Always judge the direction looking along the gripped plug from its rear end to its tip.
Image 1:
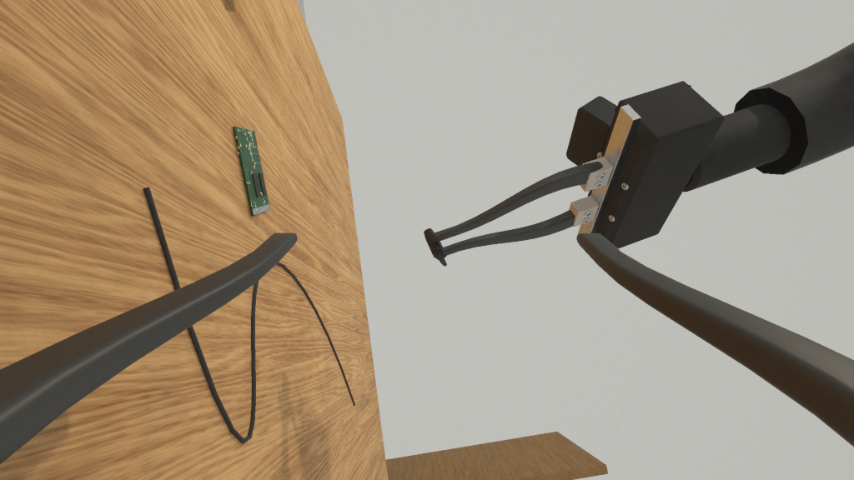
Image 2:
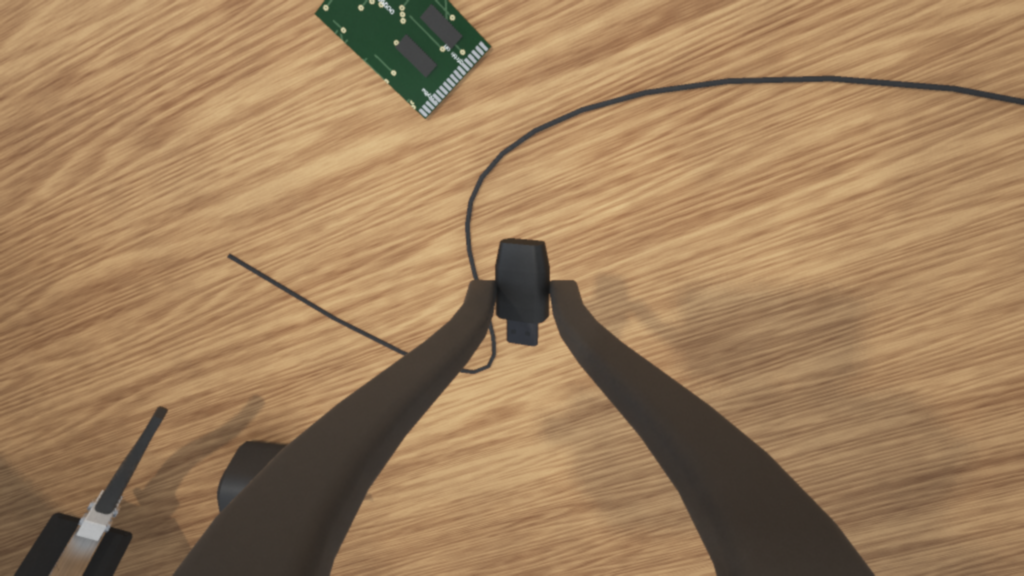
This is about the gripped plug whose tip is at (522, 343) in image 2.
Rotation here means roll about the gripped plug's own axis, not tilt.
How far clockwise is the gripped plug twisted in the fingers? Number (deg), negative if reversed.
21
